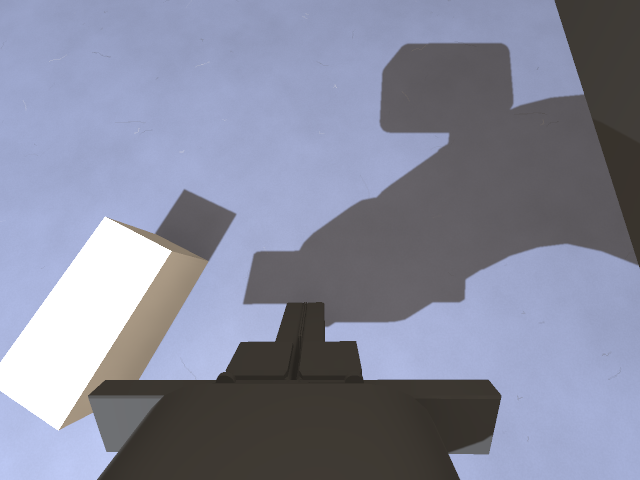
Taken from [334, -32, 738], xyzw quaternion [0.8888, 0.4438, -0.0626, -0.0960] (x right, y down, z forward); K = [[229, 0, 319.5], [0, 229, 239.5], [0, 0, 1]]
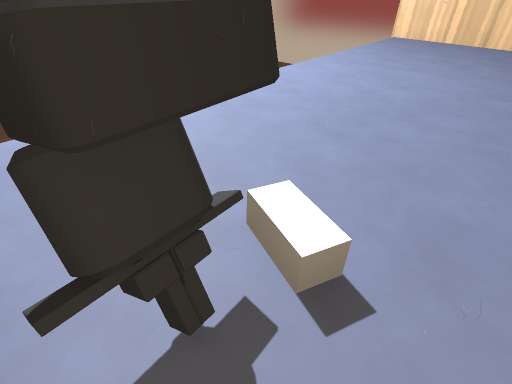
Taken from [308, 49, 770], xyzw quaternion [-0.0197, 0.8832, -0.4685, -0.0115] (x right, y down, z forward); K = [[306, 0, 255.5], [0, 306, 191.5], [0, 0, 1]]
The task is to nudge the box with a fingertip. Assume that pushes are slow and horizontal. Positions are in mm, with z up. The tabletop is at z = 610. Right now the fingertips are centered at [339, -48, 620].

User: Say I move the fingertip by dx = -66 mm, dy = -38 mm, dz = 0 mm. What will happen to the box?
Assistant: It slides, and turns counterclockwise by about 15° (seen from above).

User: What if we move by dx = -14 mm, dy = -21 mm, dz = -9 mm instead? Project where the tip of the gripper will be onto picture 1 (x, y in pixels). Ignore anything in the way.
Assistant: [260, 322]

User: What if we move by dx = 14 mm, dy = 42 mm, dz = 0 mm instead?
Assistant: [389, 292]
